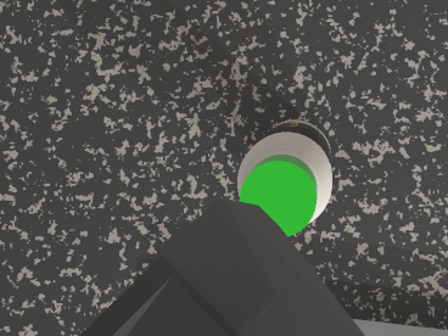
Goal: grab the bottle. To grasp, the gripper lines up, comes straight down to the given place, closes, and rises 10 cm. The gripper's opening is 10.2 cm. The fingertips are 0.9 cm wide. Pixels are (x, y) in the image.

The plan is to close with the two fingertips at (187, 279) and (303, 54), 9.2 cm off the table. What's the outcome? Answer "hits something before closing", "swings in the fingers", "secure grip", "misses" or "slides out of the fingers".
slides out of the fingers
